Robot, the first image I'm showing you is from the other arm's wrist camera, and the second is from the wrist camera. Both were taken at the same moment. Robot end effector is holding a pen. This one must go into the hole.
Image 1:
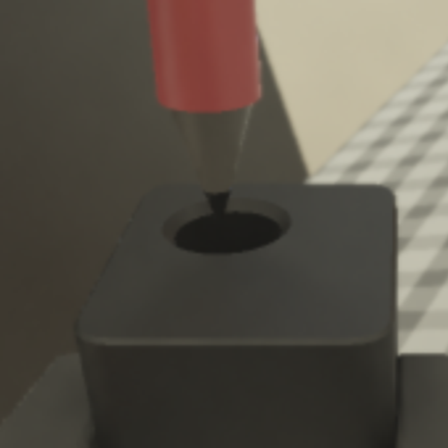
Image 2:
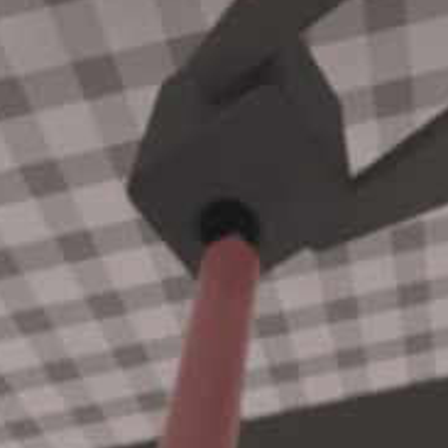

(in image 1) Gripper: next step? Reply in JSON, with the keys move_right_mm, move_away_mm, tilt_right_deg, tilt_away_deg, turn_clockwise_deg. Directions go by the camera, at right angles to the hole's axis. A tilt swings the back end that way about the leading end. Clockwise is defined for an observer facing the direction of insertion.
{"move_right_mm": 0.7, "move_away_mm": 1.7, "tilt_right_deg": -1, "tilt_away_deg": -2, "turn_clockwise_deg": 0}
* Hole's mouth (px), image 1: (227, 224)
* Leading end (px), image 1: (219, 216)
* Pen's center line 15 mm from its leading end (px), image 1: (206, 61)
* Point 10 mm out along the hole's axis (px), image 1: (217, 128)
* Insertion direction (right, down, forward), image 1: [0.00, 0.85, 0.52]
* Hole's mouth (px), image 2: (228, 232)
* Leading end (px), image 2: (237, 233)
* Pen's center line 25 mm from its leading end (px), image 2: (223, 305)
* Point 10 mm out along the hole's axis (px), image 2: (224, 258)
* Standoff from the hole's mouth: 1.8 mm
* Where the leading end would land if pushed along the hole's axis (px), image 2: (237, 228)
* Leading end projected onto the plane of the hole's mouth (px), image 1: (221, 232)

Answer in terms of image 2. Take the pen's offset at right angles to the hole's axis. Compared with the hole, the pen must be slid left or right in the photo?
Left

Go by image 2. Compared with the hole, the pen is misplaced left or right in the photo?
Right
